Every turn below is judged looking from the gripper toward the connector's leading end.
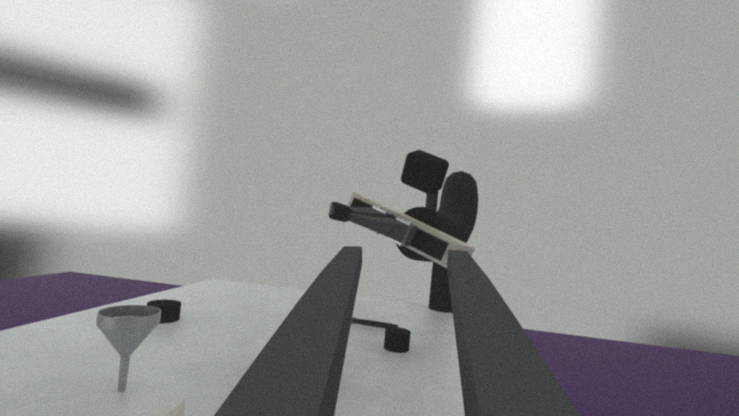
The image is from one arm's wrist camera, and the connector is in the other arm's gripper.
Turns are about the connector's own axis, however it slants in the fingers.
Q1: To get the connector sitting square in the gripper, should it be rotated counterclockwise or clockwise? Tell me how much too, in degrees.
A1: Counterclockwise, 19°
